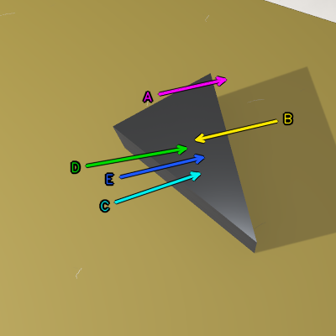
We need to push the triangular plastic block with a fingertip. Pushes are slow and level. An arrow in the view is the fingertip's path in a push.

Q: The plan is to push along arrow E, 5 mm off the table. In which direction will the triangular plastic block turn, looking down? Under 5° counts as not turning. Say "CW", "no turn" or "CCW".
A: CW
